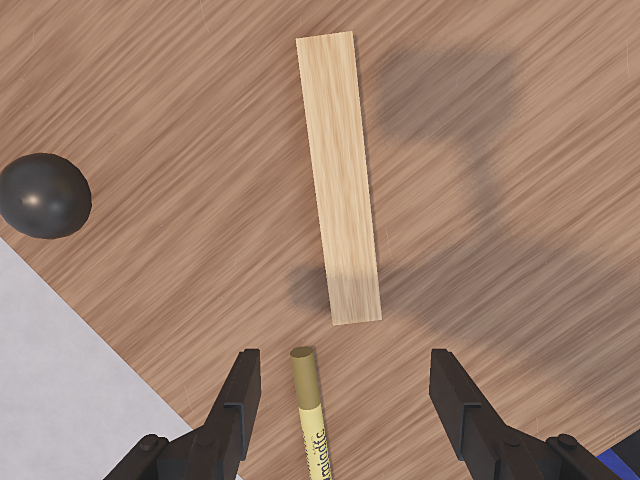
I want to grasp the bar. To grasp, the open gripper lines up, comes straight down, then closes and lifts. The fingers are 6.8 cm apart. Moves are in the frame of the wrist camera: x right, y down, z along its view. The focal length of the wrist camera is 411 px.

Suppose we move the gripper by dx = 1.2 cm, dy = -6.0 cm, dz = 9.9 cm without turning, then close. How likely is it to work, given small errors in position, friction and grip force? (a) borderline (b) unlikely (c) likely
c
